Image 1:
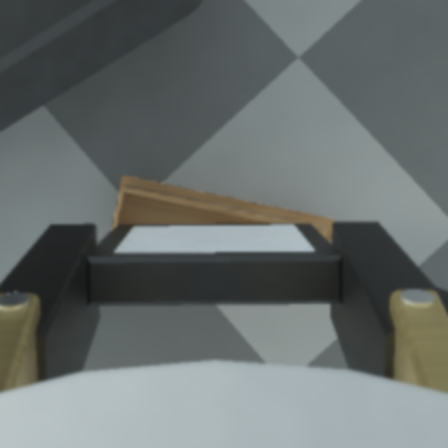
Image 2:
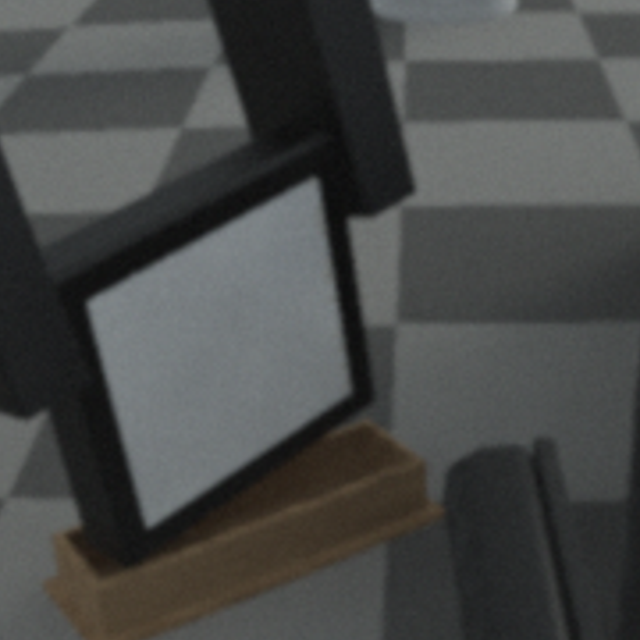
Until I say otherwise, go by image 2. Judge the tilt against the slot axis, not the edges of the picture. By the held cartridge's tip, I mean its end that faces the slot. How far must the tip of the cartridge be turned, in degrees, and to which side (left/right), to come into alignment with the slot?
6 degrees, left
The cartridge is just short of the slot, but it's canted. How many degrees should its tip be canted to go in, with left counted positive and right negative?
+6°
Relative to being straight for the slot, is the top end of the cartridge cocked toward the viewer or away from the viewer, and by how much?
Toward the viewer, 3°
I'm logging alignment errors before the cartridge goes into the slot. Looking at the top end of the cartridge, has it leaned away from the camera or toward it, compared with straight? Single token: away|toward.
toward
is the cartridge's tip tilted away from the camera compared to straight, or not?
yes
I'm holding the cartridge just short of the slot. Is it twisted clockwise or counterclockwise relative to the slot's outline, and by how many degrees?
Counterclockwise, 12 degrees.
